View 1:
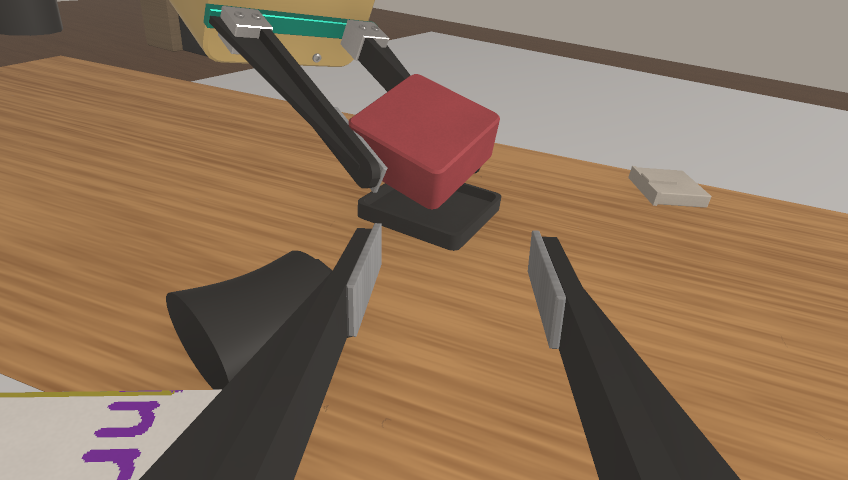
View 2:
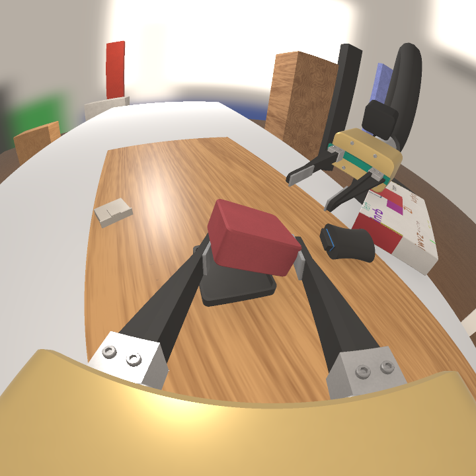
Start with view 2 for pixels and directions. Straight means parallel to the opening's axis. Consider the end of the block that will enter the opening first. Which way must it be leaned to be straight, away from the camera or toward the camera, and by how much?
Away from the camera, 16°
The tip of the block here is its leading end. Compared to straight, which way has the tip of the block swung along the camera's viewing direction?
Toward the camera
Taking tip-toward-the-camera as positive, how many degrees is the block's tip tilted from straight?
16 degrees
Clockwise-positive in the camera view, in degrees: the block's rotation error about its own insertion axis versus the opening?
6°
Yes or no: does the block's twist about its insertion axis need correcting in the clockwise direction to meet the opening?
No
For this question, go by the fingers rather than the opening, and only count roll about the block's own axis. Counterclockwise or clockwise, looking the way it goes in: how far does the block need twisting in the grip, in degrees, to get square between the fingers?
clockwise, 18 degrees
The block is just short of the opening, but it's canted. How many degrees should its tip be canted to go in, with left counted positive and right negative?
-14°
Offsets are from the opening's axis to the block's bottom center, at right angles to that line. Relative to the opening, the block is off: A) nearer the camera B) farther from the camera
A
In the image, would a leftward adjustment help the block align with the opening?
Yes
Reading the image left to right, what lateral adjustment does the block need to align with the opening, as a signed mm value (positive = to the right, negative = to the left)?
-5.9 mm
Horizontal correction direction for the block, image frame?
left
